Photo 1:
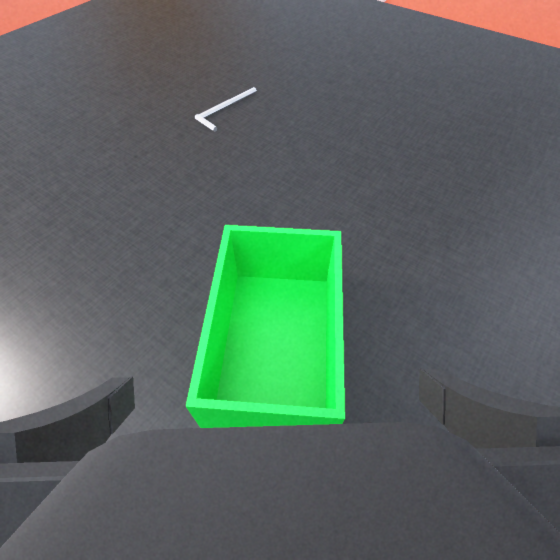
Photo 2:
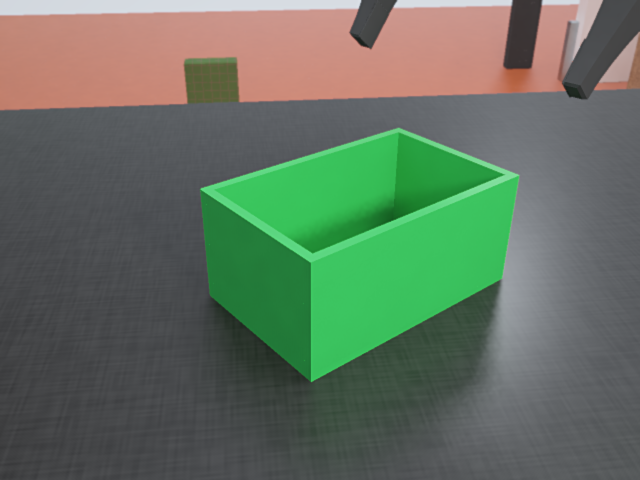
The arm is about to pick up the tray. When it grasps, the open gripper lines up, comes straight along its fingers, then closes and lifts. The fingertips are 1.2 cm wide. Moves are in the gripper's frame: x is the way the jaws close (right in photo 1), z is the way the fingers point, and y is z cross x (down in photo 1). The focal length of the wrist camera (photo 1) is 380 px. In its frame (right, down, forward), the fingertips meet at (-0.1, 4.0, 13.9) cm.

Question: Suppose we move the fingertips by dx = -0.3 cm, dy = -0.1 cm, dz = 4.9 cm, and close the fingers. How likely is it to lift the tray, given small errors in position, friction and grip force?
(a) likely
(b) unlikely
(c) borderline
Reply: c

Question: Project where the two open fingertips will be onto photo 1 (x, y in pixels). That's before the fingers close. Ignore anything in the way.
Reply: (163, 353) and (375, 347)

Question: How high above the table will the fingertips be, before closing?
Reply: 5.3 cm

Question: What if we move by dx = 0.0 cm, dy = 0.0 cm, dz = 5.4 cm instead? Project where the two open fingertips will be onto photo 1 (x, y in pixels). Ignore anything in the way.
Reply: (173, 351) and (378, 345)

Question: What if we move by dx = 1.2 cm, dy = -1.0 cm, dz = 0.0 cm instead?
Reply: (166, 363) and (452, 355)

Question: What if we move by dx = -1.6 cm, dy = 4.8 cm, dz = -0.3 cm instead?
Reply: (94, 523) and (376, 513)

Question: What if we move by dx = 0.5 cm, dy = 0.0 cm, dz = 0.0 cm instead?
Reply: (149, 391) and (433, 383)

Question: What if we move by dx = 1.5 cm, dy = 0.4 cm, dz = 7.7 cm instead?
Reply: (211, 346) and (394, 341)

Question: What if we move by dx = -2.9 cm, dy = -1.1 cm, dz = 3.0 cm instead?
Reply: (91, 343) and (328, 337)

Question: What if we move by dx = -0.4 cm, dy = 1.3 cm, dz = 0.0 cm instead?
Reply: (126, 428) and (408, 419)
